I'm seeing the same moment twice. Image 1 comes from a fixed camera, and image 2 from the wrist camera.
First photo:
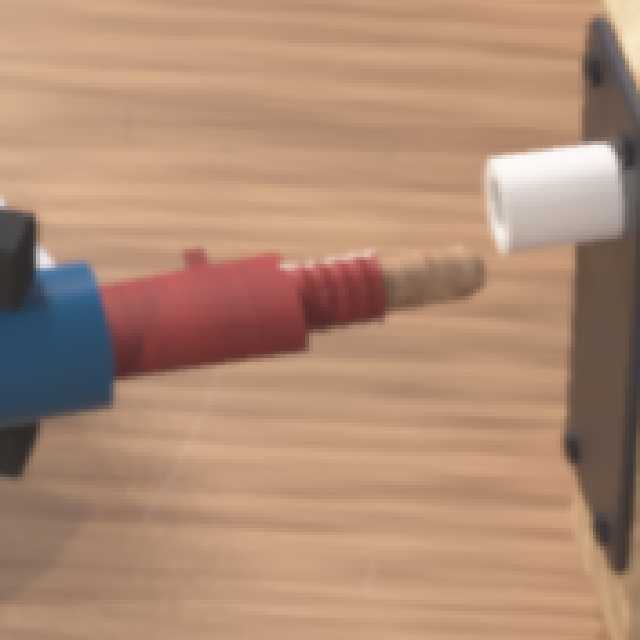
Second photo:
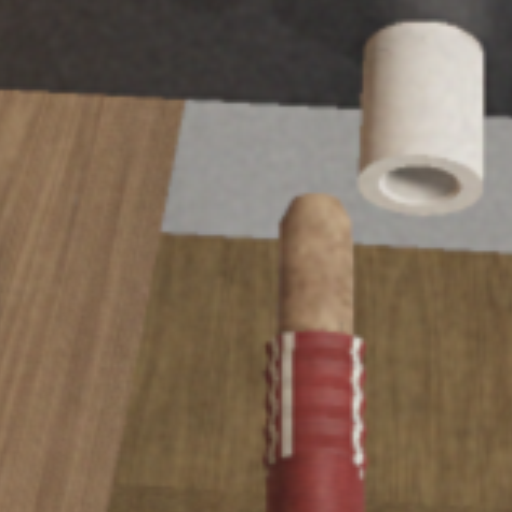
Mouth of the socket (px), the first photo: (496, 207)
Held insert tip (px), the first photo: (479, 269)
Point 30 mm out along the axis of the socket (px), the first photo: (246, 244)
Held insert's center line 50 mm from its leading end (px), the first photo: (69, 339)
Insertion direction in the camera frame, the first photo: [0.97, -0.15, 0.22]
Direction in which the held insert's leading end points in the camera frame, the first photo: [0.94, -0.16, 0.32]
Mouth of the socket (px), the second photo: (420, 185)
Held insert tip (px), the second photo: (315, 202)
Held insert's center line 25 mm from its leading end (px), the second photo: (314, 495)
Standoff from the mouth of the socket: 2.0 mm
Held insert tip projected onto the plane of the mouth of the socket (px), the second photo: (317, 182)
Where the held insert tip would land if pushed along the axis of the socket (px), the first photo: (496, 267)
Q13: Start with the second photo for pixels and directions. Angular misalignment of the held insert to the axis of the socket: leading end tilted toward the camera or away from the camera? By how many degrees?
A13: Toward, 5 degrees
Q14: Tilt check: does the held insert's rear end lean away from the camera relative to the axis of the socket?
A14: Yes
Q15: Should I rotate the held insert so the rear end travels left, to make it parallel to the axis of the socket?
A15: Yes
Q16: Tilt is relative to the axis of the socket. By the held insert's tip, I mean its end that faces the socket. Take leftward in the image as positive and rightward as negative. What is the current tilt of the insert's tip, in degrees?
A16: 3°
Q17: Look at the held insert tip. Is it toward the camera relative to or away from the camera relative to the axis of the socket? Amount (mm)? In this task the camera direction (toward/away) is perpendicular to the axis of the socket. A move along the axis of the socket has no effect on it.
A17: Away, 0.5 mm
